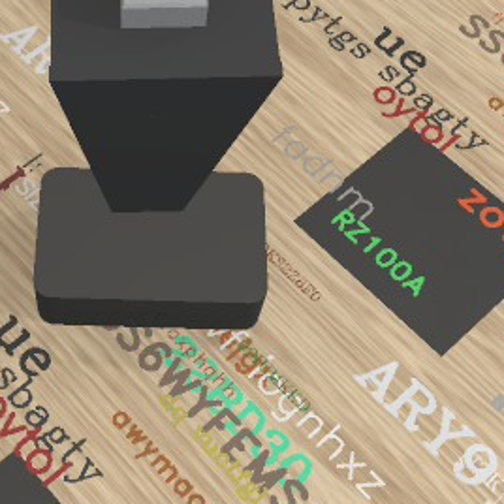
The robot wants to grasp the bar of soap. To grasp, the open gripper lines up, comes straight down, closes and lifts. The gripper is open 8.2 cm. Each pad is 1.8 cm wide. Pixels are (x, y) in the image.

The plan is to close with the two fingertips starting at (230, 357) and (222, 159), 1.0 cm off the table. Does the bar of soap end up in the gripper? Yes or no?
Yes
